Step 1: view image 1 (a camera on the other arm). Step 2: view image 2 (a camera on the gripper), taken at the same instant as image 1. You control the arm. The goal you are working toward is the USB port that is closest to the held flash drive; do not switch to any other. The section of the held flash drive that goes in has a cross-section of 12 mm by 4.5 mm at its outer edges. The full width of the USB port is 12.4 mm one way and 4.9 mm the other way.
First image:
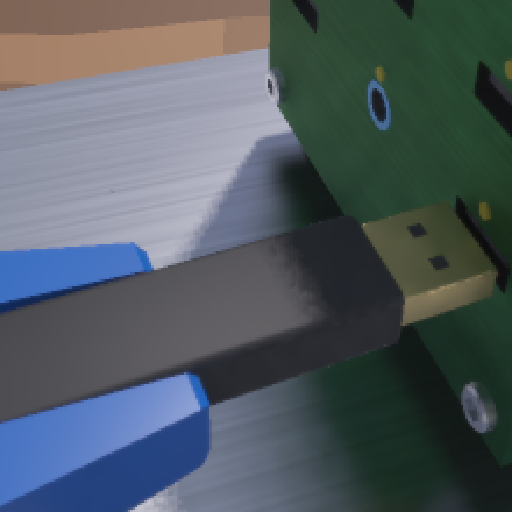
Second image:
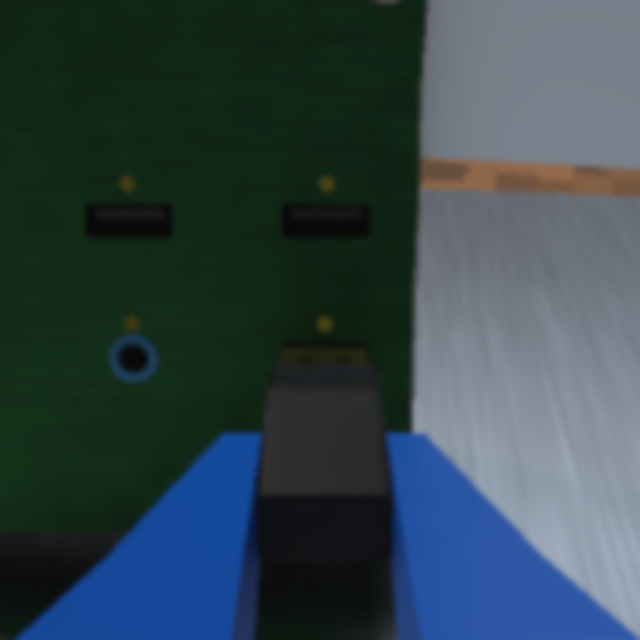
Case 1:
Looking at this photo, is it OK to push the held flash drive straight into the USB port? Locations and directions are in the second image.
Yes. It's lined up and straight, so push it straight in.
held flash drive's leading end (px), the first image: (469, 246)
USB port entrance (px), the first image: (480, 243)
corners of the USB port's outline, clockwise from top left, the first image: (457, 193), (511, 265), (504, 295), (452, 223)
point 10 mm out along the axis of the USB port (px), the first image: (403, 267)
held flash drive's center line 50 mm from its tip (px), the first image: (22, 386)
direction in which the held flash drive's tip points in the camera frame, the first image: [0.90, -0.21, 0.39]
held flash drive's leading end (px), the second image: (324, 362)
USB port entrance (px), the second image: (324, 359)
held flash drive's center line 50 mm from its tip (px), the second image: (324, 514)
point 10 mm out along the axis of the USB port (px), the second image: (324, 382)
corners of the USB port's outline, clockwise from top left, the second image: (281, 342), (368, 343), (368, 375), (281, 375)
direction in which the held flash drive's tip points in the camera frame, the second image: [-0.14, -0.34, 0.93]
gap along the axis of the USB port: 1.4 mm
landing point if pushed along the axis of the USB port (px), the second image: (324, 359)
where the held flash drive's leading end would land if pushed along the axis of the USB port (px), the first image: (480, 243)
